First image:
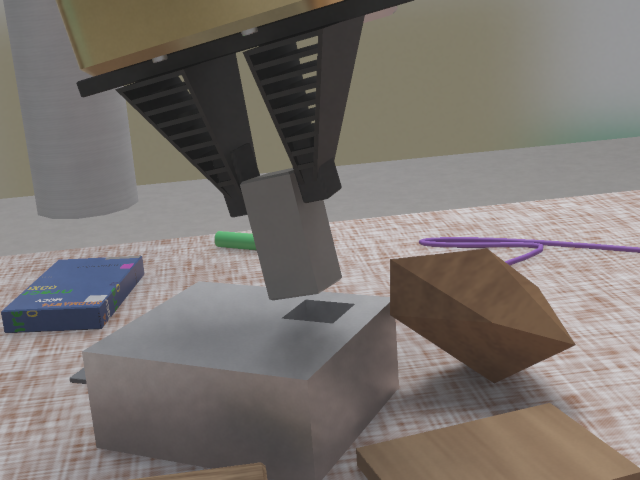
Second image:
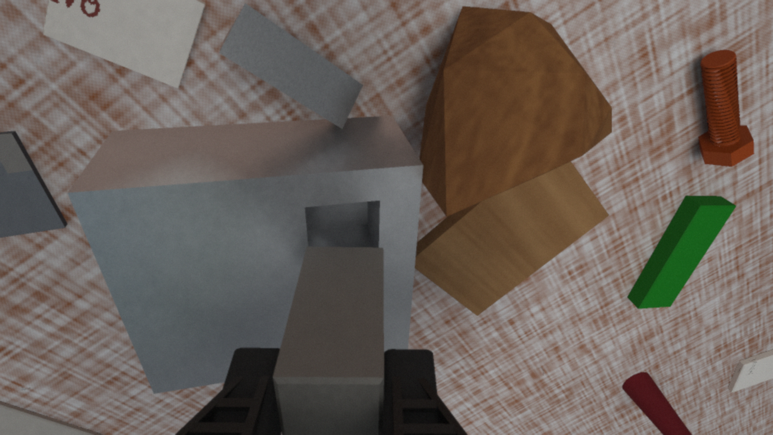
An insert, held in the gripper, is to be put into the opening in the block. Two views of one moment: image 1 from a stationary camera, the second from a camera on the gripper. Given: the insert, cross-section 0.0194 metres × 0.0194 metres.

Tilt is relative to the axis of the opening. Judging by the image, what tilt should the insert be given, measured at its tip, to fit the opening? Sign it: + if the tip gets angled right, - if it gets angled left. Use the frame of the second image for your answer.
-11.5°
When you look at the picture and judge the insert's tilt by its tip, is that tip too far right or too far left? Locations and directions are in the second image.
The tip is too far right.
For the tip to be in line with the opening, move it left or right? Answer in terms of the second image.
Right
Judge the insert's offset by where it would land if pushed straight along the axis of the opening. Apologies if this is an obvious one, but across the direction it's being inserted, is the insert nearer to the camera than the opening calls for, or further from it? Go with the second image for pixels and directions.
further
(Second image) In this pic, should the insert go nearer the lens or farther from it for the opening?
Nearer
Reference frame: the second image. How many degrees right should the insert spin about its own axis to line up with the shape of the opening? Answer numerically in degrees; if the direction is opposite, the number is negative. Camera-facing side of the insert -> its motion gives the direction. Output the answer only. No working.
0.0
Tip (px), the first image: (306, 290)
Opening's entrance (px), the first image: (318, 311)
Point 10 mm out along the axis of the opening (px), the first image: (316, 284)
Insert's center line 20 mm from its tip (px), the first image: (292, 234)
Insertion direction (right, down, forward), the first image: [0.07, 0.96, 0.28]
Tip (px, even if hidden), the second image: (346, 275)
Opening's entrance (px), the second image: (343, 234)
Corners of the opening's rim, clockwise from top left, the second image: (304, 207), (380, 200), (378, 258), (309, 266)
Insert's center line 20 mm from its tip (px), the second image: (340, 330)
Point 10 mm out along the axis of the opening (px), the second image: (349, 256)
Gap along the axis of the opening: 10 mm
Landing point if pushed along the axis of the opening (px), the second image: (341, 252)
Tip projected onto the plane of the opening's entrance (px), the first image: (308, 317)
